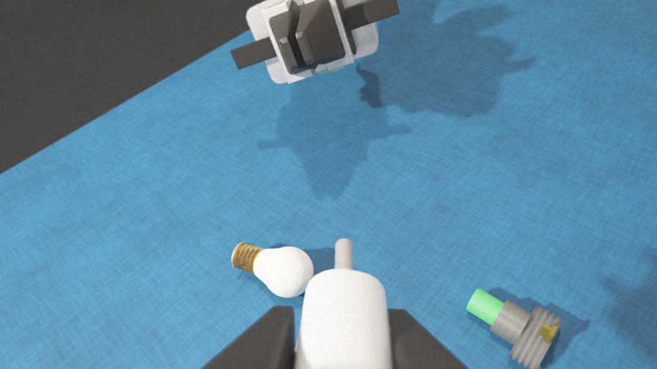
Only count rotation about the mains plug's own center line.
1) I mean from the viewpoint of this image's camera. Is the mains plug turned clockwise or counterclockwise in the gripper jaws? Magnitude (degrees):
9° clockwise
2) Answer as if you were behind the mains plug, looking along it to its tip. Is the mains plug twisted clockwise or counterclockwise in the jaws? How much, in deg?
9° clockwise
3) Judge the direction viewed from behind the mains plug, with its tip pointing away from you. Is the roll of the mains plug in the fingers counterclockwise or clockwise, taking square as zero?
clockwise
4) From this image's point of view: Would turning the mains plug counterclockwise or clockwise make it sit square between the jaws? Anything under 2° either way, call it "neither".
counterclockwise
